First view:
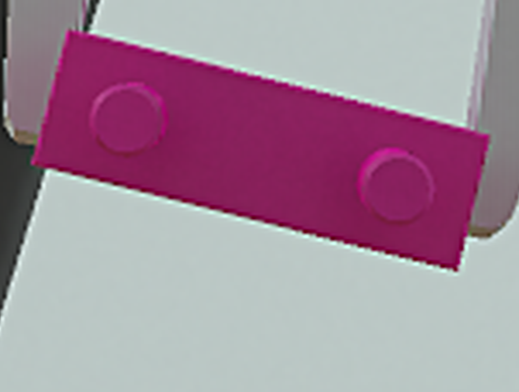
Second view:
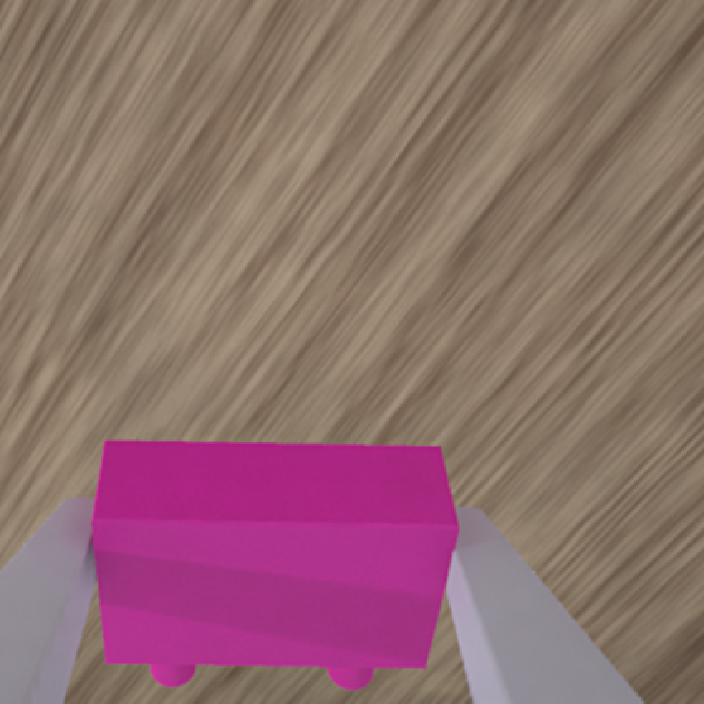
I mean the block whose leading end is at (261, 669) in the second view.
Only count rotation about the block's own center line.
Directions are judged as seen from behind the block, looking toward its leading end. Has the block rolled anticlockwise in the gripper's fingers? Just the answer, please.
yes

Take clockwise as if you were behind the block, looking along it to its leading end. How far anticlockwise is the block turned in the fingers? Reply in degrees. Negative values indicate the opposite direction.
2

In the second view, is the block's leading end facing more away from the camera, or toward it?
away

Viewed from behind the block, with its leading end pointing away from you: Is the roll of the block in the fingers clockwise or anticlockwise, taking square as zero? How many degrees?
2° anticlockwise
